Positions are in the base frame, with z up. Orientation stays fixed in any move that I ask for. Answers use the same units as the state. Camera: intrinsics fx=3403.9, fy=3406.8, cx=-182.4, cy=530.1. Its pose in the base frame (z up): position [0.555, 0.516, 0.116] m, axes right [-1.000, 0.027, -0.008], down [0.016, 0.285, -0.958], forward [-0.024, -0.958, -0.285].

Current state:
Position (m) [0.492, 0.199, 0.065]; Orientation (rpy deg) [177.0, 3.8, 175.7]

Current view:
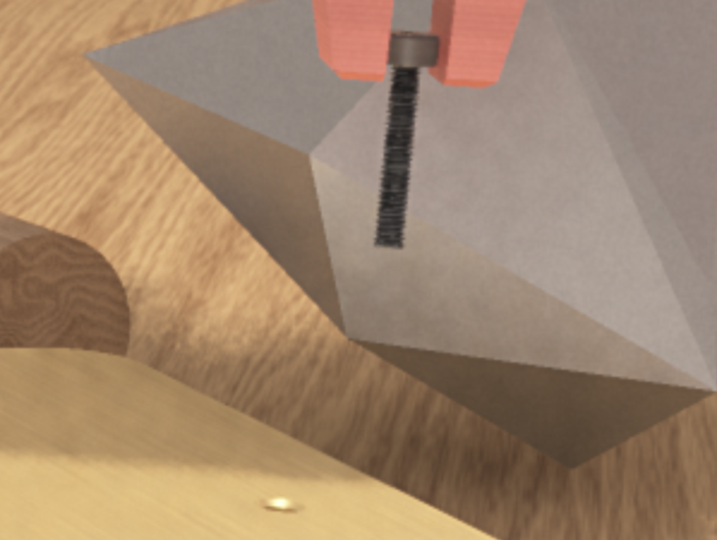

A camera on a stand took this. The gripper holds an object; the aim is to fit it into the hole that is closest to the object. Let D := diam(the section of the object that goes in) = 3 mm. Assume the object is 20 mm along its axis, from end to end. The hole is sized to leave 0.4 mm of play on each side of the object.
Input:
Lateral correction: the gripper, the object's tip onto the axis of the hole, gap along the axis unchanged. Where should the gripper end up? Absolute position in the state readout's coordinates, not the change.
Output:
[0.501, 0.206, 0.066]
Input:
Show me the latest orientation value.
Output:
[177.0, 3.8, 175.7]
